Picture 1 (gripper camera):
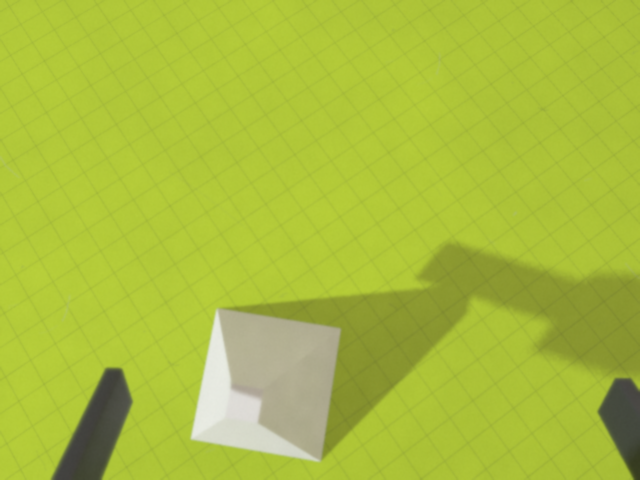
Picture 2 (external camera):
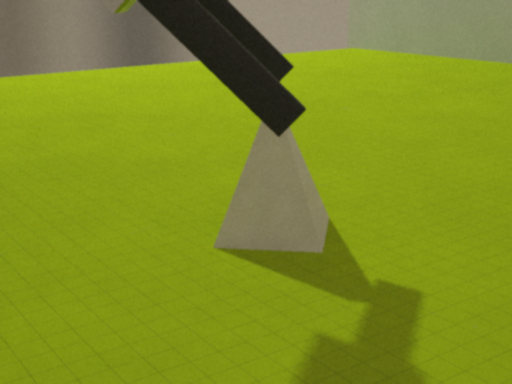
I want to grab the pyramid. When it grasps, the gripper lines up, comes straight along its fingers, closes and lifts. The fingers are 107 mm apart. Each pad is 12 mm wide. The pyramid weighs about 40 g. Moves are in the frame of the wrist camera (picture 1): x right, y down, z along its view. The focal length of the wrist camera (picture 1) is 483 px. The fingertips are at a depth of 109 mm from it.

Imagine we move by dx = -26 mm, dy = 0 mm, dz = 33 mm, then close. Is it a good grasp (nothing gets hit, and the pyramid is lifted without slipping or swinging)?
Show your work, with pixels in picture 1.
Open fingertips: (84, 351) and (448, 358)
Their height above the table: 33 mm
Way in: clear.
The fingers overlap it by 24 mm from their tips.
Width at the pads: 24 mm
Once gripped, the pads press on it about 20° from head-on.
Weight: about 40 g
Center of mass: (262, 387)
The pads can hold that.
Answer: Yes
